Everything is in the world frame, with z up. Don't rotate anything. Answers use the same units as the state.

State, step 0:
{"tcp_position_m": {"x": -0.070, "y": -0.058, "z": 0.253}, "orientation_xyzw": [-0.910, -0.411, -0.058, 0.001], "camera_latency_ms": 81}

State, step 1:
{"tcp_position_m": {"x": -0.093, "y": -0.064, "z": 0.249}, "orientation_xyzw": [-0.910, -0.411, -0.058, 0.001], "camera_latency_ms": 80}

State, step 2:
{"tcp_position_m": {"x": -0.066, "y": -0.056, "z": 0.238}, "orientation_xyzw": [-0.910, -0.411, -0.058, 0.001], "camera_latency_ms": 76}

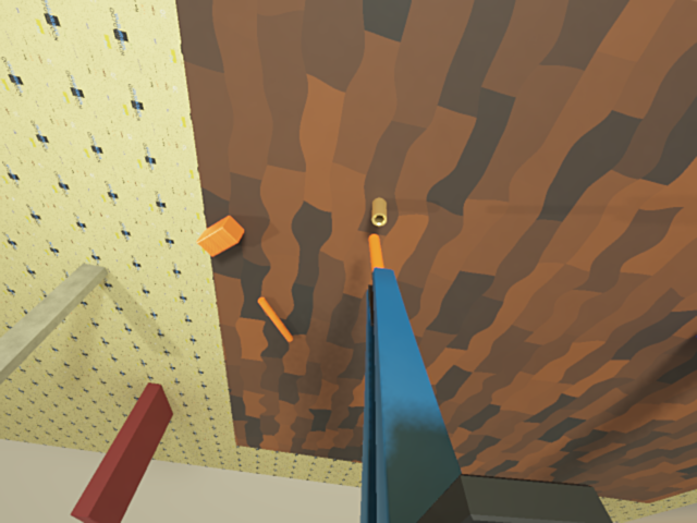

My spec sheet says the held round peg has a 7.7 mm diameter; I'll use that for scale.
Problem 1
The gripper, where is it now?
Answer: {"x": -0.066, "y": -0.056, "z": 0.238}

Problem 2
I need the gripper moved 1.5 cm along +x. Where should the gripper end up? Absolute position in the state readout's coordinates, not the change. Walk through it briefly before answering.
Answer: Now at {"x": -0.066, "y": -0.056, "z": 0.238}
Move by {"x": 0.015, "y": 0.000, "z": 0.000}
x: -0.066 + 0.015 = -0.051
y: -0.056 + 0.000 = -0.056
z: 0.238 + 0.000 = 0.238
Answer: {"x": -0.051, "y": -0.056, "z": 0.238}

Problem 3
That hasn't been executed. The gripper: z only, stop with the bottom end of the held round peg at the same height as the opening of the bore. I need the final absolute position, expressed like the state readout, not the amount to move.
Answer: {"x": -0.066, "y": -0.056, "z": 0.211}

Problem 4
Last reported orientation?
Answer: [-0.910, -0.411, -0.058, 0.001]

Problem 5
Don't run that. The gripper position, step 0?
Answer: {"x": -0.070, "y": -0.058, "z": 0.253}
